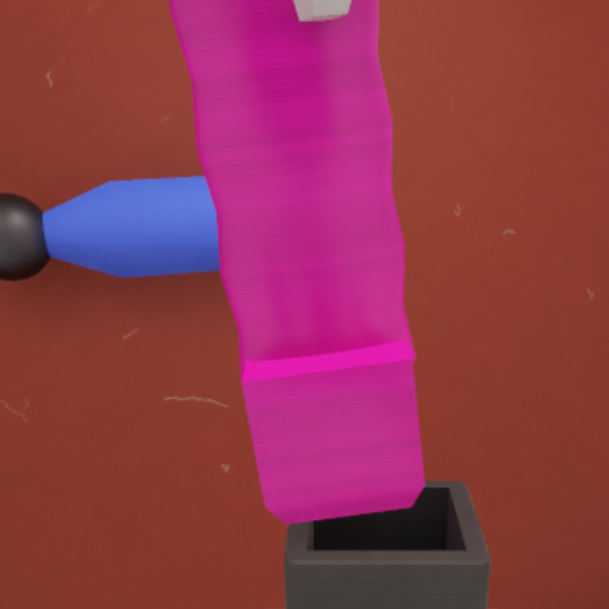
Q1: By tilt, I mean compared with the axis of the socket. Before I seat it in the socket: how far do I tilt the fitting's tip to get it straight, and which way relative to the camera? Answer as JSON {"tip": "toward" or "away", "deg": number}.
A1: {"tip": "toward", "deg": 2}
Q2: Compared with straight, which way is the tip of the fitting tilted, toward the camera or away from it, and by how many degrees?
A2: Away from the camera, 2°
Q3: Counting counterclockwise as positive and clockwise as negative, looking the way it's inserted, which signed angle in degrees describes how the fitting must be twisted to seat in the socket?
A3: -2°
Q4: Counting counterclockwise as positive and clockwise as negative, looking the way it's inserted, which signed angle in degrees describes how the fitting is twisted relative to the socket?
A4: 2°
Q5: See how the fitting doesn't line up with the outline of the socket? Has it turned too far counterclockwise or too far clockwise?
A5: counterclockwise
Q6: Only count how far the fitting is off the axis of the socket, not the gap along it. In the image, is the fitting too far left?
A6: Yes
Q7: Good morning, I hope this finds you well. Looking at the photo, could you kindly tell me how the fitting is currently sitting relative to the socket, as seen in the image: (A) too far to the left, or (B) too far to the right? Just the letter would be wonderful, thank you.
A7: A
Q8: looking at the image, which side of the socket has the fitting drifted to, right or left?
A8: left
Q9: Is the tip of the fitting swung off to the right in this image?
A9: Yes.
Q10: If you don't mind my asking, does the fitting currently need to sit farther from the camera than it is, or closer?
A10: farther
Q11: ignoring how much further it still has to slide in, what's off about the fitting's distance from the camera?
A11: it's too close
